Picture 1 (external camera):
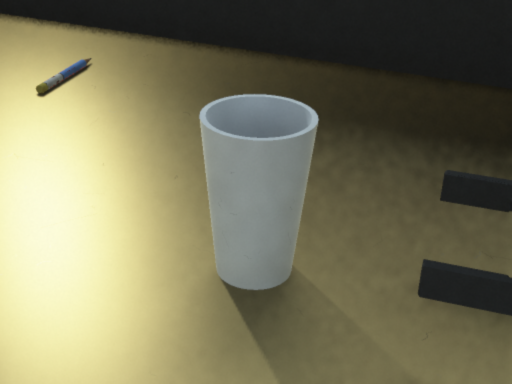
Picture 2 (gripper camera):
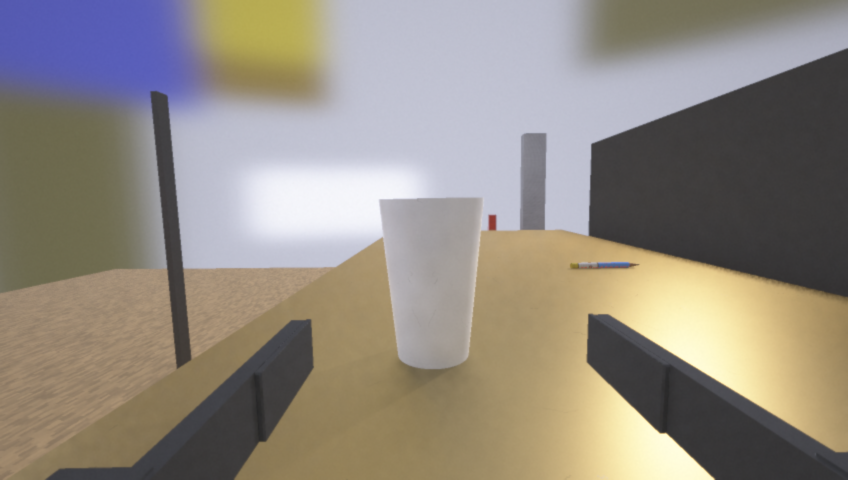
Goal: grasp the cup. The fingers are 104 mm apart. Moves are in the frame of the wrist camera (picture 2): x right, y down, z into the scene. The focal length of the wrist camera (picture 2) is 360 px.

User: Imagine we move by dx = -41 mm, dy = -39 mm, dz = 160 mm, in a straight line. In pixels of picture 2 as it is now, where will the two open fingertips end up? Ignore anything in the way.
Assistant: (322, 240) and (449, 238)

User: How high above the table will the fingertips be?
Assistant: 73 mm

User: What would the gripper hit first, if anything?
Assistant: The cup
